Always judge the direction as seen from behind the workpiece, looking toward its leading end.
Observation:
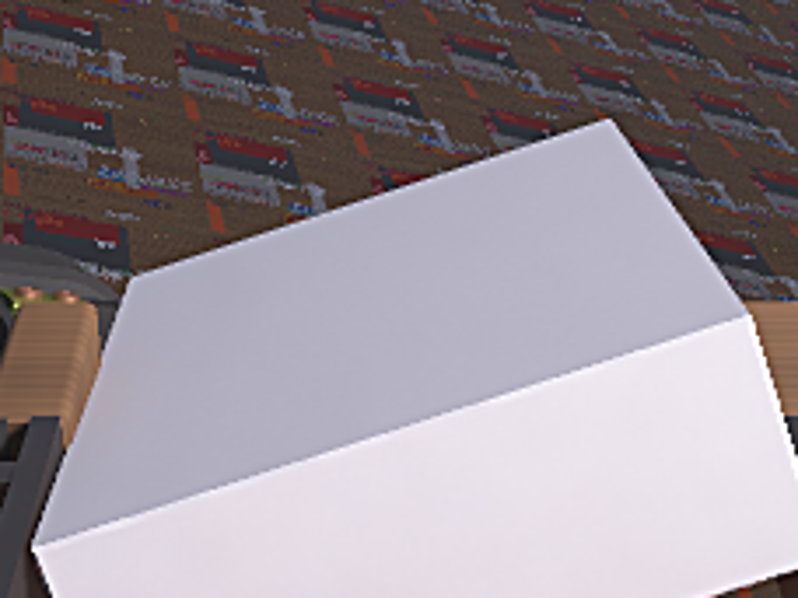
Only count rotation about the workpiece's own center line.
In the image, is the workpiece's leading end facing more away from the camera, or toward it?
away

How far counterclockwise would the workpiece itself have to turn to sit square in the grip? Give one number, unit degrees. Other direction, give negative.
-19
